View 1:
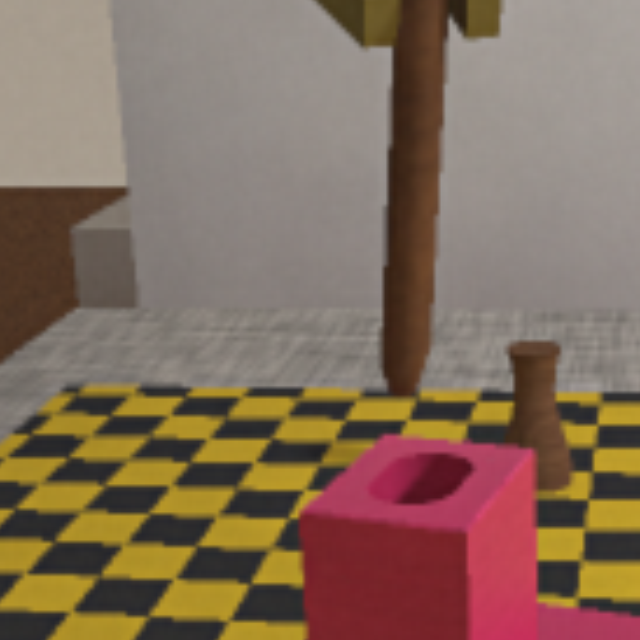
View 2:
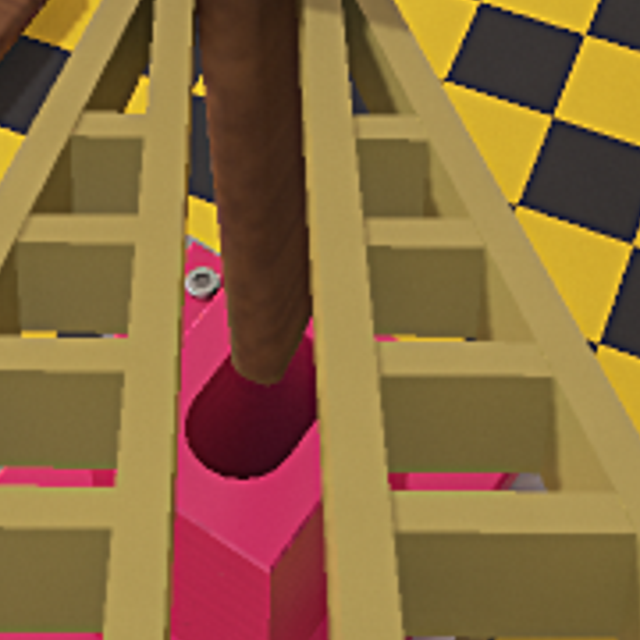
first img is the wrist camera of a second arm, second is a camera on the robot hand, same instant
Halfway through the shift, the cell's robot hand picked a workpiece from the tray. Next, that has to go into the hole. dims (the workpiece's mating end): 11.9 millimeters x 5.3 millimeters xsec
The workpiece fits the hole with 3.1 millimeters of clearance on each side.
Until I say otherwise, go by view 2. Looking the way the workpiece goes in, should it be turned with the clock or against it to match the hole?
With it
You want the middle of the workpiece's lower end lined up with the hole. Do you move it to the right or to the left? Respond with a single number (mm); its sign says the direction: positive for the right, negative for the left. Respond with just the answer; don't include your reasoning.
-1.4
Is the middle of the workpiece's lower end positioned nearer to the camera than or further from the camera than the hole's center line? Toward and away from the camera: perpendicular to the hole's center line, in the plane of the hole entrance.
Nearer
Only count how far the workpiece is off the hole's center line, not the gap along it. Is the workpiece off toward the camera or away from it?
toward
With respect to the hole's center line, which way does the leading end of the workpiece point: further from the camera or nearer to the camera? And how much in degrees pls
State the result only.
Nearer, 6.5°
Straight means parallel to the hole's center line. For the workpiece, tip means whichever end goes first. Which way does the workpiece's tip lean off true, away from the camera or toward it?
Toward
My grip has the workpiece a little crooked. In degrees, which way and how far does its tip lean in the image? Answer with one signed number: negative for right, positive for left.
-3.4°
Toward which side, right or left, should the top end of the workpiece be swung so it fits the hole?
right
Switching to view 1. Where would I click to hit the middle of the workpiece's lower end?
[404, 386]
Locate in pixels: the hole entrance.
[421, 477]
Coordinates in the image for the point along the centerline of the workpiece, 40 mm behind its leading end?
[418, 77]
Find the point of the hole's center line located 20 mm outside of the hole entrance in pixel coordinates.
[415, 330]
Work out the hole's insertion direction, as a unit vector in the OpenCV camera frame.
[0.06, 0.95, 0.30]
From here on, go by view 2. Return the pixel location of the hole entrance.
[260, 401]
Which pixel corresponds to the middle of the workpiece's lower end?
[276, 355]
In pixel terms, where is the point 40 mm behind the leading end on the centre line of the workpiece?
[254, 65]
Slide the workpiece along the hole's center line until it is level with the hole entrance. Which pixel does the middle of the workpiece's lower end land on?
[274, 414]
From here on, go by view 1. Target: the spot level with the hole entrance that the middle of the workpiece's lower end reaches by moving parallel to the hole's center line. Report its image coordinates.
[408, 475]
